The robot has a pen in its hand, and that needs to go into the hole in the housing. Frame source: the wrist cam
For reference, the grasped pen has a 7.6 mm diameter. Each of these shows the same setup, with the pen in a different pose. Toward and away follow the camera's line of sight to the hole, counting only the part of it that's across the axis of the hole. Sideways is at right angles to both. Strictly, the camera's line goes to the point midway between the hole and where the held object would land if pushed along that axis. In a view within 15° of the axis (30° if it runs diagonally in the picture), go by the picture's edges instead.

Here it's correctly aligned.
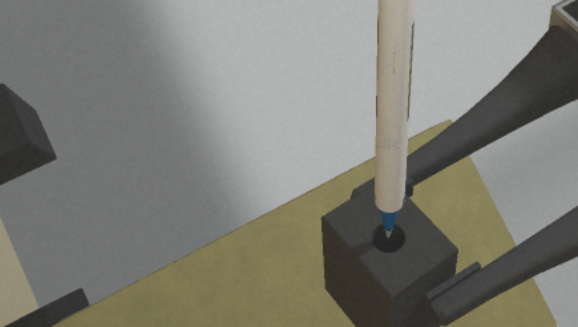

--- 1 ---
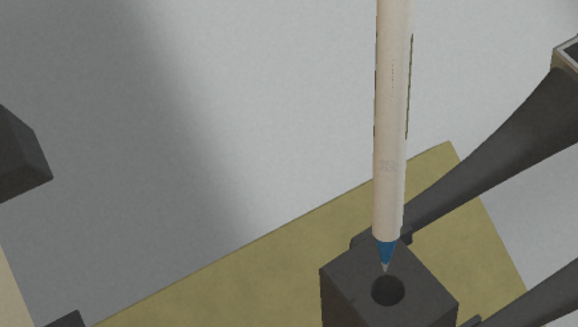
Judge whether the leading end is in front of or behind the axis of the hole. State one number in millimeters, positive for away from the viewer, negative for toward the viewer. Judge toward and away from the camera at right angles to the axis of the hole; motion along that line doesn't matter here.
1
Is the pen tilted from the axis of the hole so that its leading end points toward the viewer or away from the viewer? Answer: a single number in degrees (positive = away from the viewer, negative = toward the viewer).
-4
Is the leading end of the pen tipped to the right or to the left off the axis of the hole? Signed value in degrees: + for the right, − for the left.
0
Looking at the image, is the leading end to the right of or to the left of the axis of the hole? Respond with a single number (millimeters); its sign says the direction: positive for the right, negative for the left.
-1
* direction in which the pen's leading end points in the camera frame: [-0.02, 0.79, 0.61]
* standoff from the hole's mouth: 8 mm

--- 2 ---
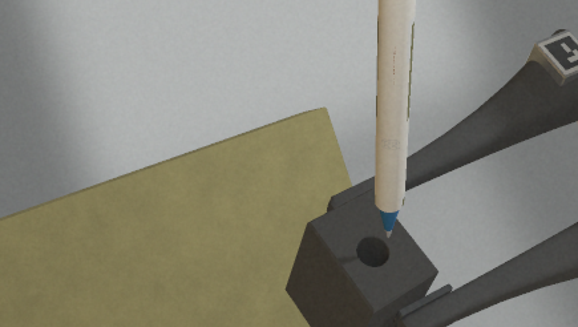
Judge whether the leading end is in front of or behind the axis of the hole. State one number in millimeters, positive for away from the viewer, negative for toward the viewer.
2
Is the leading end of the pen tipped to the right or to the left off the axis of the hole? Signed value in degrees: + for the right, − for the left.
12
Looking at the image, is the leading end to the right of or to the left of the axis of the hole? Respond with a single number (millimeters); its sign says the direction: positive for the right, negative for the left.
2
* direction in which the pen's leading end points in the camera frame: [-0.01, 0.74, 0.67]
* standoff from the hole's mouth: 6 mm

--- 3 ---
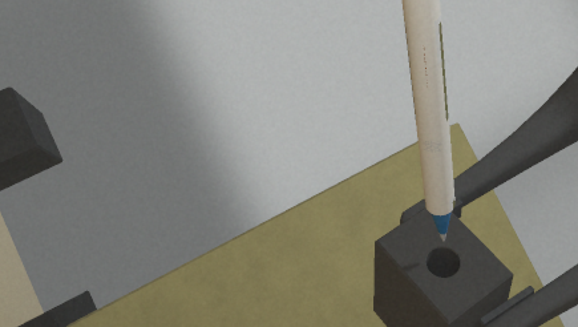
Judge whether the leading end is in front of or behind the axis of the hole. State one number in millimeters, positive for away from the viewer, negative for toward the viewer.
3
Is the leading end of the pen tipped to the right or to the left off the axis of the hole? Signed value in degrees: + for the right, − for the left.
7
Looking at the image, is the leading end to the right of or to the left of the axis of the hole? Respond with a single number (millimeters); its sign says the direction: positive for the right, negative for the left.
0
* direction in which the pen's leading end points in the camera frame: [0.11, 0.74, 0.66]
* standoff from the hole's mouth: 6 mm

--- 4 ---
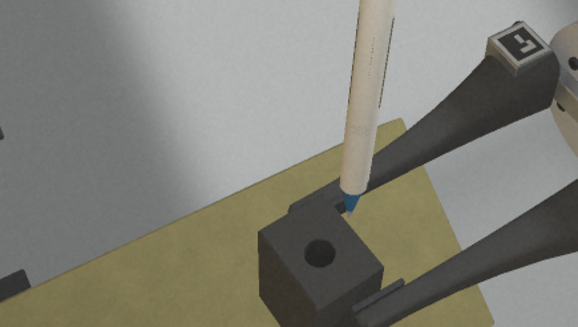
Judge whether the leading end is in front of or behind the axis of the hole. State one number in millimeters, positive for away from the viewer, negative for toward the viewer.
1
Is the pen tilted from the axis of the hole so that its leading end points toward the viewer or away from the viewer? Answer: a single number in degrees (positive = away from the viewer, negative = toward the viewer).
2
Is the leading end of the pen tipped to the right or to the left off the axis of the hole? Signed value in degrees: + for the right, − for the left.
-1
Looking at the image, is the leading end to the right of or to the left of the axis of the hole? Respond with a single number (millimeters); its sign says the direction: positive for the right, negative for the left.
7
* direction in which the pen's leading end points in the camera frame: [-0.09, 0.70, 0.71]
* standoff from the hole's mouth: 18 mm

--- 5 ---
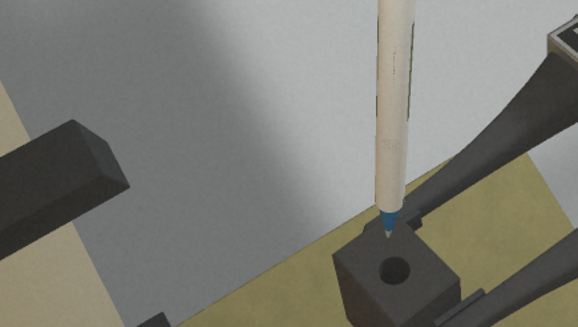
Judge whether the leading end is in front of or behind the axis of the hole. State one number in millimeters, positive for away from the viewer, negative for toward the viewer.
-2
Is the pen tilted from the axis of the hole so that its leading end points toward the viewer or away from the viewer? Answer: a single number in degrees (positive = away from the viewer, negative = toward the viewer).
1
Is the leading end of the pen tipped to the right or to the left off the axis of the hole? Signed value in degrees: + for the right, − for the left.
-6
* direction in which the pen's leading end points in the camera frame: [-0.01, 0.74, 0.67]
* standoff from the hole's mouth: 21 mm
